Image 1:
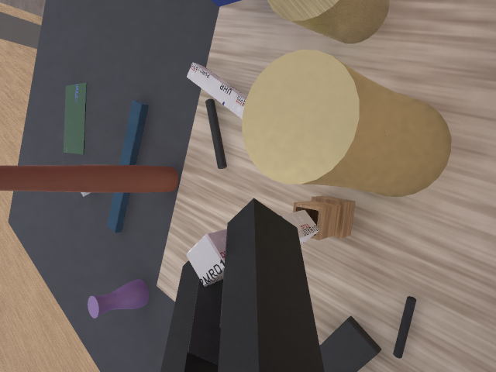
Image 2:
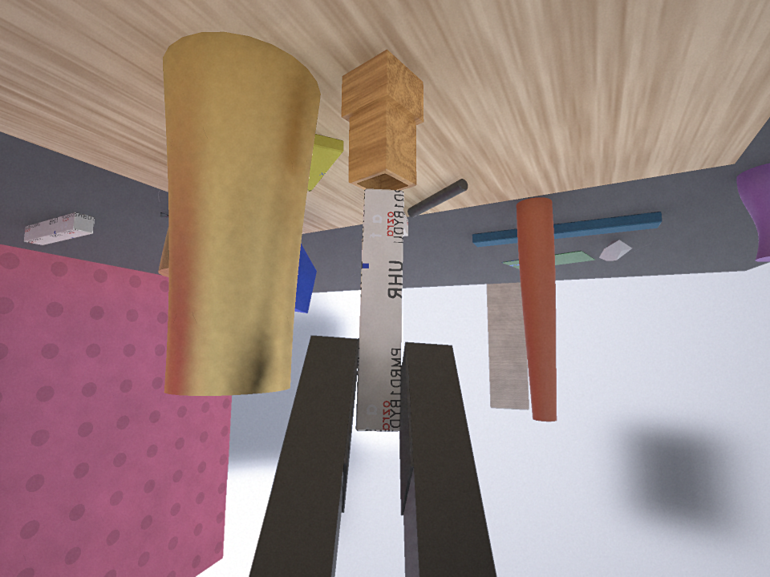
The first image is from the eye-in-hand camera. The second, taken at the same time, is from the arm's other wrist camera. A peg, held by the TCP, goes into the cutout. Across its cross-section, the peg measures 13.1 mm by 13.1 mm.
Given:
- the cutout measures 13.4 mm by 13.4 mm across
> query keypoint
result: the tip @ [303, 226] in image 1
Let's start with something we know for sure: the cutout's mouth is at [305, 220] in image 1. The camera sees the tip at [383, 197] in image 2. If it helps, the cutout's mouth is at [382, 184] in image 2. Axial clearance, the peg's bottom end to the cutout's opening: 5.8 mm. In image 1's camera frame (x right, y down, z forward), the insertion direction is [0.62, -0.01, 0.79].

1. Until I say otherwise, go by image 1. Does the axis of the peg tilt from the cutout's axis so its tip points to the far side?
Yes

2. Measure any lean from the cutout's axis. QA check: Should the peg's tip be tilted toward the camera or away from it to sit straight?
The tip should be tilted 3° toward the camera.

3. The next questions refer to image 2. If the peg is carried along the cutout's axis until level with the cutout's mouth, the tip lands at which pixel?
[383, 181]

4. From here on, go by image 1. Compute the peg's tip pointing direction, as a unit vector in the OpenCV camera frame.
[0.57, -0.05, 0.82]

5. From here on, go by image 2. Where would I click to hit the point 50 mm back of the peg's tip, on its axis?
[379, 344]

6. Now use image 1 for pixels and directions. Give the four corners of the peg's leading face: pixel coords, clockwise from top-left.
[288, 224], [304, 210], [318, 229], [302, 242]

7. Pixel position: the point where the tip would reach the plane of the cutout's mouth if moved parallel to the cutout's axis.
[308, 225]

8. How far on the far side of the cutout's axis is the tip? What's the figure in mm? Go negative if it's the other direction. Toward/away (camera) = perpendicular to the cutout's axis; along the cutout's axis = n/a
-1.2

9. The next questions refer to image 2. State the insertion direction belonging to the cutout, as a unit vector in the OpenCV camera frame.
[0.00, -0.99, 0.13]

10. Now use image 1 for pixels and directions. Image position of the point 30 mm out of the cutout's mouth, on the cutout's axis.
[274, 227]
